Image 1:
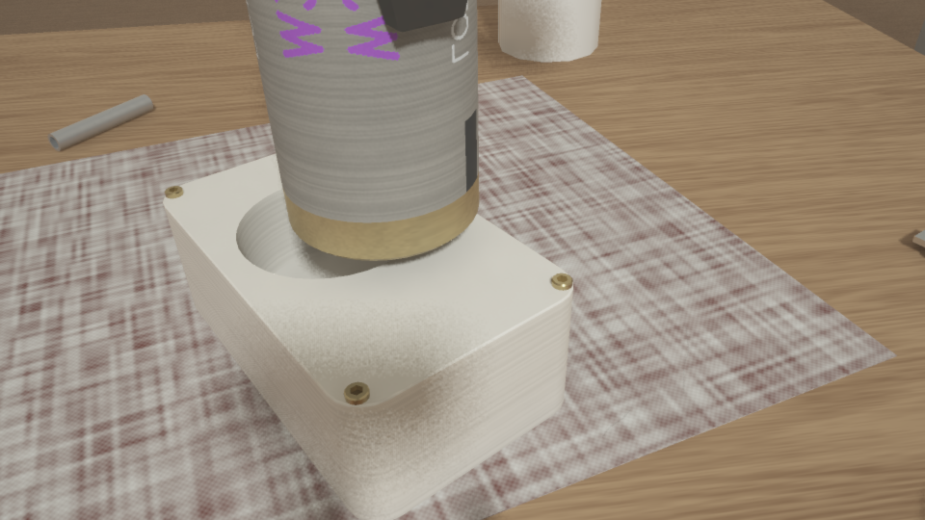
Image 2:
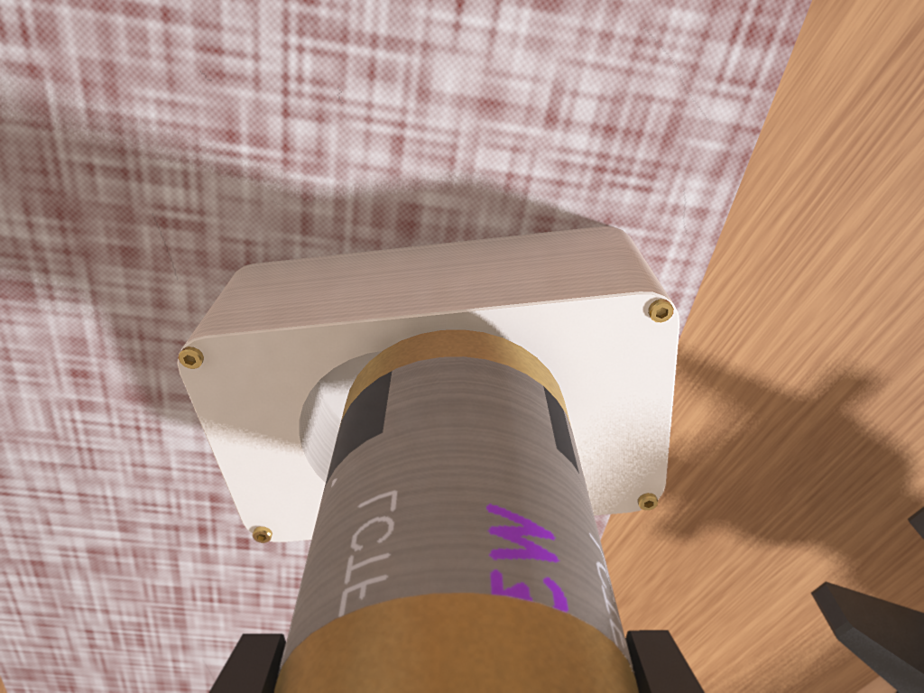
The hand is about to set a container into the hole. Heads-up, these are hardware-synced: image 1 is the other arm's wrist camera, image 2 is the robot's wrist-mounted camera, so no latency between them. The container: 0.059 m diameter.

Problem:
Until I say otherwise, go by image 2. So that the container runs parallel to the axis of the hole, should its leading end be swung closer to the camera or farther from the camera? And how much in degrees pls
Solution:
0°

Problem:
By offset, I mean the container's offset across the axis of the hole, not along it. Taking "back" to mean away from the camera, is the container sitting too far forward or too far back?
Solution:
too far forward

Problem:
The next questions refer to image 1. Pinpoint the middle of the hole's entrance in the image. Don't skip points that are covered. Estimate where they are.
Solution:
[331, 222]

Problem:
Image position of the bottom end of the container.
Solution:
[385, 209]

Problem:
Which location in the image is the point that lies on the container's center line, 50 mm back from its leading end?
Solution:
[369, 53]

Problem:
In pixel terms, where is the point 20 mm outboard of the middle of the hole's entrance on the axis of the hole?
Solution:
[323, 168]

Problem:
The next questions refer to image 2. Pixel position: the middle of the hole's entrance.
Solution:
[405, 438]

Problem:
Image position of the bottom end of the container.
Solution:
[455, 420]

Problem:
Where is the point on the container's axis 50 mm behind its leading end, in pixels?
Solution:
[455, 577]

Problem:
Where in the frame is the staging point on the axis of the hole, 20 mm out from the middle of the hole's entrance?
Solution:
[400, 488]

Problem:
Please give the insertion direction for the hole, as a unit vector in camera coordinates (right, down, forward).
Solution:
[-0.01, -0.53, 0.85]

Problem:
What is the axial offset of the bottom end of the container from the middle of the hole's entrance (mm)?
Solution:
8.1 mm

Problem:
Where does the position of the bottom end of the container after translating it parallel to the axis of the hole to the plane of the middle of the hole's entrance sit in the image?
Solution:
[455, 402]

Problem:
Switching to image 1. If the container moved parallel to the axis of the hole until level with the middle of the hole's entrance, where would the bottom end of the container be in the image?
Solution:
[387, 230]
